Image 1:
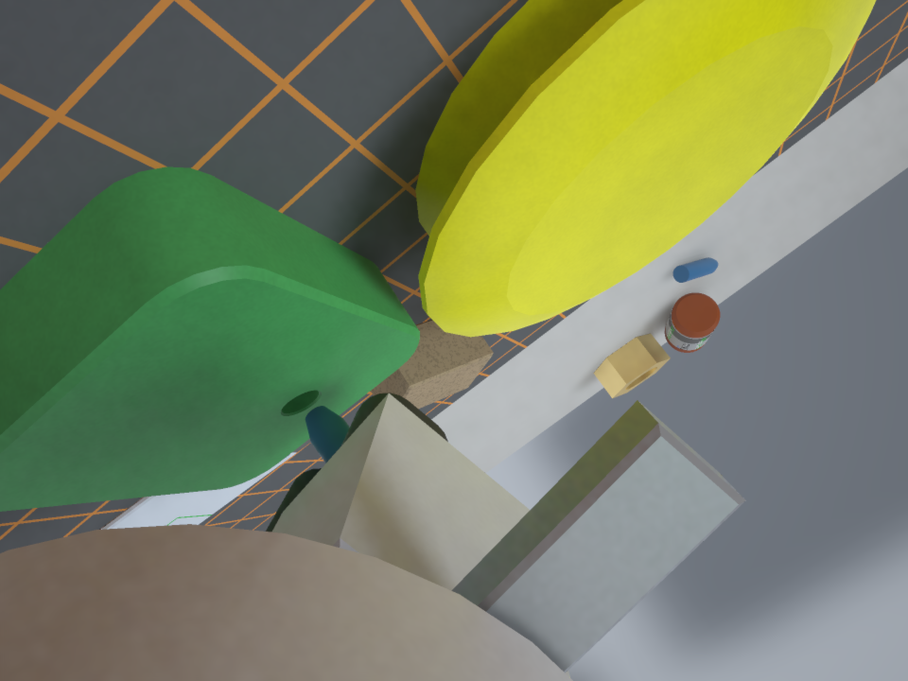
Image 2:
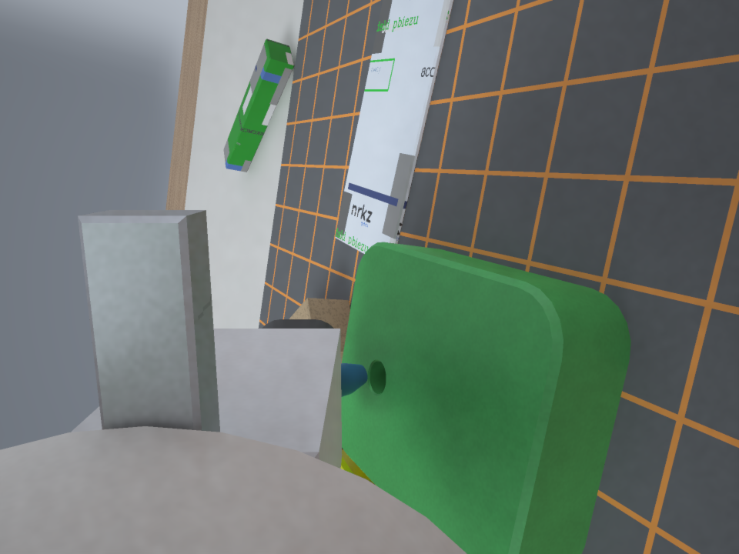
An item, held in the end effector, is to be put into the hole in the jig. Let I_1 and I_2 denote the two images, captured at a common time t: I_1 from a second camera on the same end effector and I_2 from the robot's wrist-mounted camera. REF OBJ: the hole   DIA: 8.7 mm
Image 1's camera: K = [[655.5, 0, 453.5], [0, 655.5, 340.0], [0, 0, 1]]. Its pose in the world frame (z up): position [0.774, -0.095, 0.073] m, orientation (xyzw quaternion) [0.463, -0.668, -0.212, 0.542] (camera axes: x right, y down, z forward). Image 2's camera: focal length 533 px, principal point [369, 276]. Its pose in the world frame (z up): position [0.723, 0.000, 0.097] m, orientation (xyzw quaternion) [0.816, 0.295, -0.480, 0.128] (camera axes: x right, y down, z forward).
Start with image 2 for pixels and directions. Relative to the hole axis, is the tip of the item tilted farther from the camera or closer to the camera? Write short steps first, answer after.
If it were straight, the item would be seen about 60° from end-on
It's seen about 57° from end-on
Its tail end leans 60 - 57 = 3° closer to the camera, so its tip points farther from the camera
Answer: farther

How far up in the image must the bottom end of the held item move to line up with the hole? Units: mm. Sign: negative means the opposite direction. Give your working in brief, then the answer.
Tip at [361, 374], hole at [376, 377]
Gap along the axis ≈ 2.9 mm
Pushed straight in, it lands at [370, 373]
Its miss has a component of 3.8 px up in the image
Scale that way ≈ 3.74 px/mm
Offset = 3.8 / 3.74 = 1.0 mm
Answer: -1.0

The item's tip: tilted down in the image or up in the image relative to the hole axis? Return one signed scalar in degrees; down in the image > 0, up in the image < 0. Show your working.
Tip at [361, 374]
10 mm back along its center line: [330, 383]
If it were straight, that would be at [328, 374]
The difference has a component of 8.3 px down in the image
At about 3.9 px/mm, that's 8.3 / 3.9 = 2.1 mm
Its tail end leans asin(2.1 / 10) = 12° that way, so its tip points up in the image
Answer: -12
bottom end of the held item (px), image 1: [316, 414]
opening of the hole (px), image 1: [301, 403]
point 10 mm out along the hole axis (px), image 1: [322, 442]
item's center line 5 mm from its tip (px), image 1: [327, 430]
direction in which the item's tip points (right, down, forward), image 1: [-0.60, -0.64, 0.48]
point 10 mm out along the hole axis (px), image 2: [343, 378]
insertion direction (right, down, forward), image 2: [0.86, 0.07, 0.51]
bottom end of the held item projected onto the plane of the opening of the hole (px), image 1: [310, 403]

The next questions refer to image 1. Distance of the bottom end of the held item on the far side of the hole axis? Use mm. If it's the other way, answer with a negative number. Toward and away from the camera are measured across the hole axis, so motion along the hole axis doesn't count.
2.7

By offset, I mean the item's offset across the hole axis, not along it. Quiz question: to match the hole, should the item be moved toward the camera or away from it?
Toward it
